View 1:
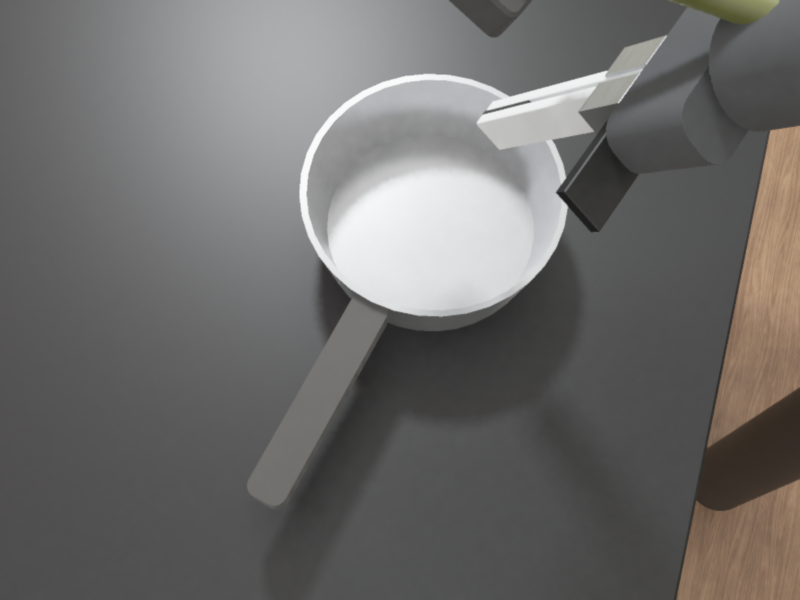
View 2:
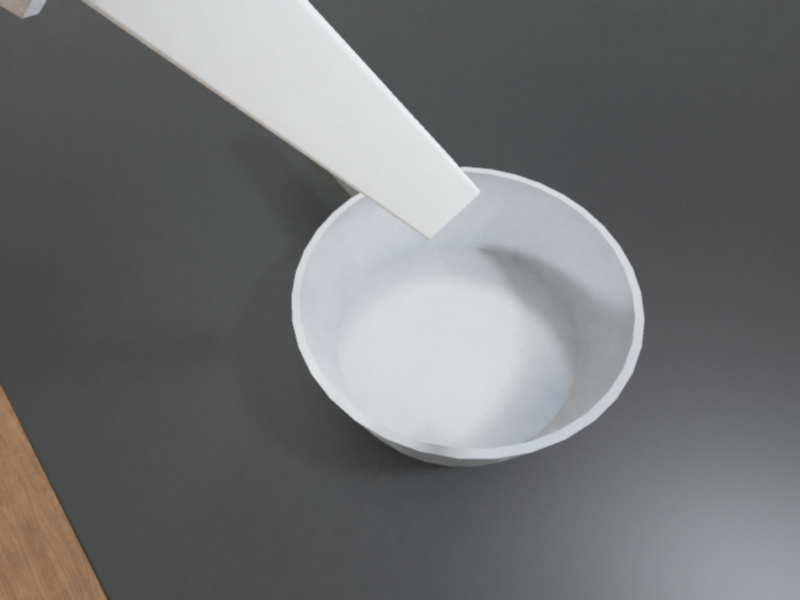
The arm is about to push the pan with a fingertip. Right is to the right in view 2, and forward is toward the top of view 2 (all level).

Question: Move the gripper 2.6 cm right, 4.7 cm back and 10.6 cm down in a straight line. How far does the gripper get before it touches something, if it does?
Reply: About 9.0 cm
